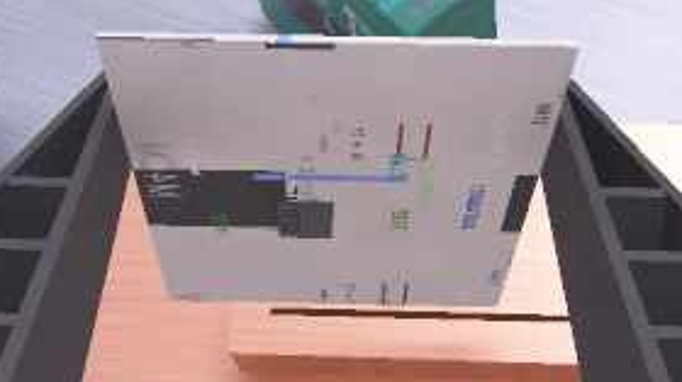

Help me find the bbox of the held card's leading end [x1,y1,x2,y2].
[178, 295, 488, 307]
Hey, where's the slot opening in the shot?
(424, 315)
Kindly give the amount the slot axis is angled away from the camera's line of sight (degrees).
20
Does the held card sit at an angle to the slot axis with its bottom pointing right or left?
left
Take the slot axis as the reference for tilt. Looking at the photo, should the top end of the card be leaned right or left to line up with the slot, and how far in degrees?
Left, 7°
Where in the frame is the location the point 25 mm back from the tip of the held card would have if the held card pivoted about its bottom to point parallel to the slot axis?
(312, 242)
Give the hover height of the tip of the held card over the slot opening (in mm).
13.2
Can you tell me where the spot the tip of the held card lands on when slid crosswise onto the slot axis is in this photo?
(419, 287)
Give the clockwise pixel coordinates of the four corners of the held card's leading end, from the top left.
(178, 295), (488, 302), (488, 307), (178, 301)
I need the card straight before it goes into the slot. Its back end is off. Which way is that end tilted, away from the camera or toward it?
Toward the camera.
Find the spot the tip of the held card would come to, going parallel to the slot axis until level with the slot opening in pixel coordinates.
(342, 328)
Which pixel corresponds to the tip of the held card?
(333, 301)
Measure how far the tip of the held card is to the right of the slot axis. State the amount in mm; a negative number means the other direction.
-14.3
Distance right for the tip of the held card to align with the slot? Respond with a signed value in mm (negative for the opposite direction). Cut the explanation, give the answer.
14.3
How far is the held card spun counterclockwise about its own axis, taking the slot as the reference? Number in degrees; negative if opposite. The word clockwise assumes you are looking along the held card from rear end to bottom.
3
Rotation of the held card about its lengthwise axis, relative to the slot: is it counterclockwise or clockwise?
counterclockwise
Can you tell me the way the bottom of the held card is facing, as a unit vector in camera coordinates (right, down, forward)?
[0.01, 0.58, 0.81]
